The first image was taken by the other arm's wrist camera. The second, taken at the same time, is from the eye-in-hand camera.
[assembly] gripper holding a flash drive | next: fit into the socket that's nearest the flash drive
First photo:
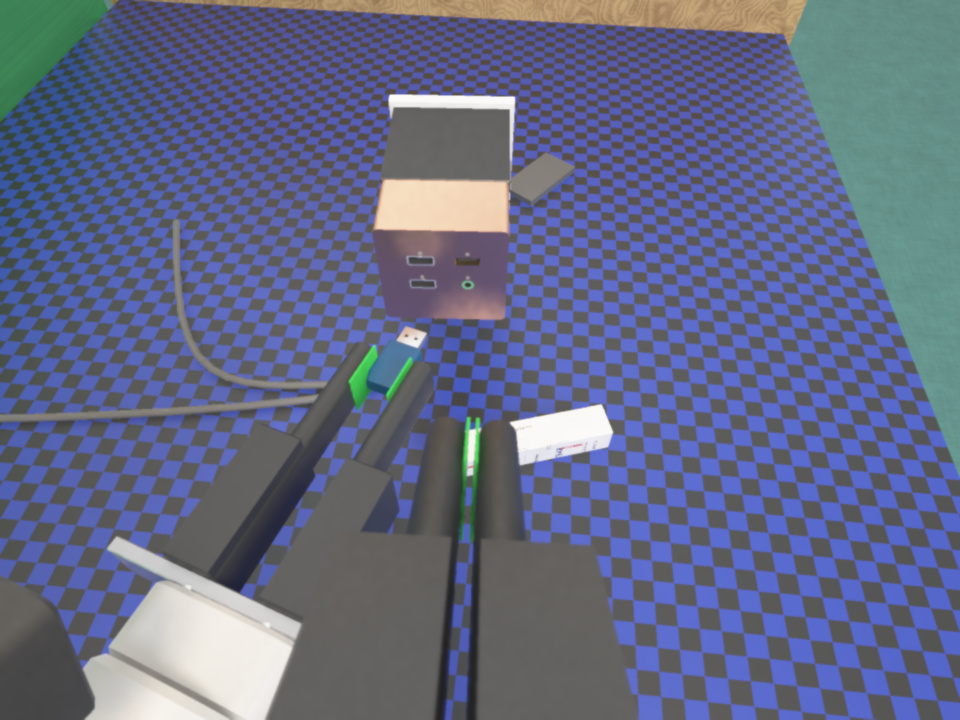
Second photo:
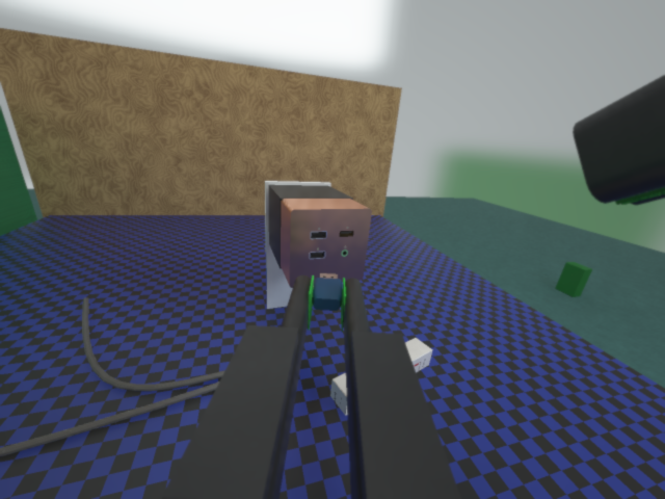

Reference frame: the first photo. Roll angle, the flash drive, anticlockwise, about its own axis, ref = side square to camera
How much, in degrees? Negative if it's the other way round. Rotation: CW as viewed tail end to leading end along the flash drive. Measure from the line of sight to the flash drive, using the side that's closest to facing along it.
25
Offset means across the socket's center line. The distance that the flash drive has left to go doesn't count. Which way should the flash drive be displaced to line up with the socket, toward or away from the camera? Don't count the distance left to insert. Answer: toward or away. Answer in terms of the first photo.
toward
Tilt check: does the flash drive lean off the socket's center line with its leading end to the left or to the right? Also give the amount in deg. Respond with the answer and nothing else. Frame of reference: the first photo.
21 degrees right
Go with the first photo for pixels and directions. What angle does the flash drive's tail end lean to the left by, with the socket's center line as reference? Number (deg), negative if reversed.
21
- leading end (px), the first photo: (416, 332)
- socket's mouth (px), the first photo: (422, 283)
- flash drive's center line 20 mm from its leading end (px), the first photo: (398, 360)
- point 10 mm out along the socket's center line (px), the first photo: (421, 297)
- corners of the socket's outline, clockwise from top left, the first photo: (410, 280), (434, 280), (435, 287), (411, 287)
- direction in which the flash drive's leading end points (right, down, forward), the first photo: [0.38, -0.72, 0.58]
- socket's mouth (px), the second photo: (317, 255)
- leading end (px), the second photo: (328, 276)
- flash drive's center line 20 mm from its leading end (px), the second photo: (327, 289)
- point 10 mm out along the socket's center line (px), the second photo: (321, 260)
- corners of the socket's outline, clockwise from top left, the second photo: (310, 252), (325, 251), (324, 257), (309, 258)
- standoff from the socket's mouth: 30 mm
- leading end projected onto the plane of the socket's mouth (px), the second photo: (315, 259)
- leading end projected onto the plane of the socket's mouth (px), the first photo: (421, 288)
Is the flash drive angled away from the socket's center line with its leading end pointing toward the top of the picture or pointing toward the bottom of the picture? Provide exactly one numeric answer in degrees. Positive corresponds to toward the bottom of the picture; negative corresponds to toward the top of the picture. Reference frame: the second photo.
4
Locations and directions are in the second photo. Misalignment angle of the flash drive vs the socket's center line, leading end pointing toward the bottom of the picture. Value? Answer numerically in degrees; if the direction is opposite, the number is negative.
4
